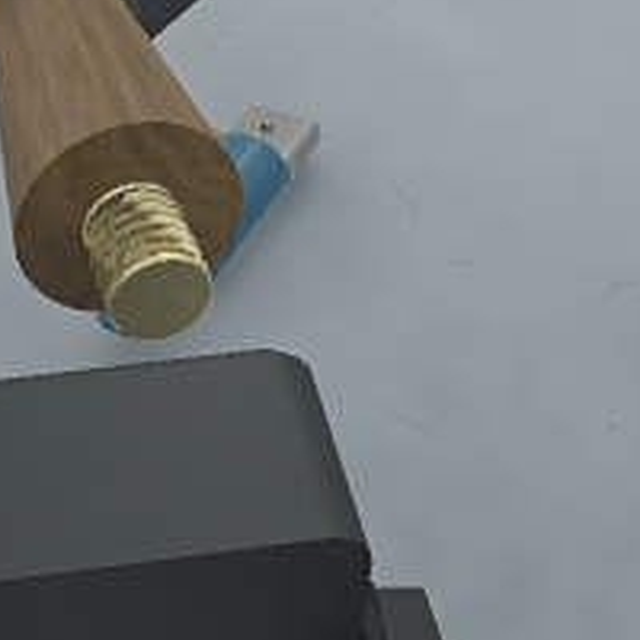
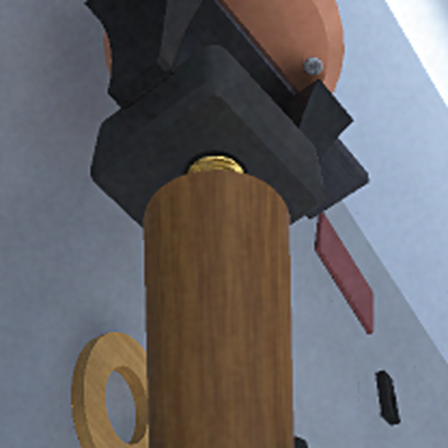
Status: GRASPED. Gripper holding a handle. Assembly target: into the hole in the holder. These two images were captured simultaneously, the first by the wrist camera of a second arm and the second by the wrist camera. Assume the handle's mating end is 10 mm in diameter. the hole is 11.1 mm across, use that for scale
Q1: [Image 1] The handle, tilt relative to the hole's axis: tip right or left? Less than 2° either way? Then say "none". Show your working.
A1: Tip at (161, 300)
30 mm back along its center line: (83, 99)
If it were straight, that would be at (113, 76)
The difference has a component of 33.7 px left
At about 9.08 px/mm, that's 33.7 / 9.08 = 3.7 mm
Its tail end leans asin(3.7 / 30) = 7° that way, so its tip points right
Answer: right

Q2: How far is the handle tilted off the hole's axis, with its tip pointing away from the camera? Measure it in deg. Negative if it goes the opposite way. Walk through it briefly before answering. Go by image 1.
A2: Tip at (161, 300)
30 mm back along its center line: (83, 99)
If it were straight, that would be at (113, 76)
The difference has a component of 16.0 px farther from the camera
At about 6.96 px/mm, that's 16.0 / 6.96 = 2.3 mm
Its tail end leans asin(2.3 / 30) = 4° that way, so its tip points closer to the camera
Answer: -4

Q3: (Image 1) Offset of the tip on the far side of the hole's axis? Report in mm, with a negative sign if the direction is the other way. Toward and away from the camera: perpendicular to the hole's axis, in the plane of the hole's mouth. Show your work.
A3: Image 1: tip at (161, 300), hole at (105, 463)
Image 2: tip at (215, 176), hole at (214, 179)
Let g be the gap along the axis, d the offset away from image 1's camera, and s the offset to the right in image 1
s ≈ 7.1 mm
In image 1 it looks 11.8 mm out along the axis: 0.84 g - 0.54 d + 0.02 s = 11.8
In image 2 it looks 0.2 mm across the axis (right is positive): -0.85 d - 0.53 s = 0.2
Solving: g = 10.9 mm, d = -4.7 mm
Answer: -4.7
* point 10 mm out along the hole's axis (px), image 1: (90, 357)
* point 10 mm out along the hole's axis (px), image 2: (214, 214)
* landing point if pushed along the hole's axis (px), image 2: (214, 140)
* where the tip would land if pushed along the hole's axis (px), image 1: (185, 411)

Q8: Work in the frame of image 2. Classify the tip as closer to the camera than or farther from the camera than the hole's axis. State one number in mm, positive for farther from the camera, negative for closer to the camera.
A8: -8.5

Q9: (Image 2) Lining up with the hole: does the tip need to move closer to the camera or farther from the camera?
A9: farther
